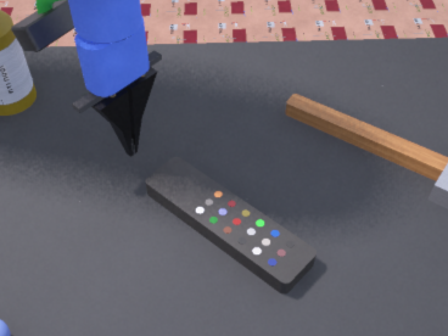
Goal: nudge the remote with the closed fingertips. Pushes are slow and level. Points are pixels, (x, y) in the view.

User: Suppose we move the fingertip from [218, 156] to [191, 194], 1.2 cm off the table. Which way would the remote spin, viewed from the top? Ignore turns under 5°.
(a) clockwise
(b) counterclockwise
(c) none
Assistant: b
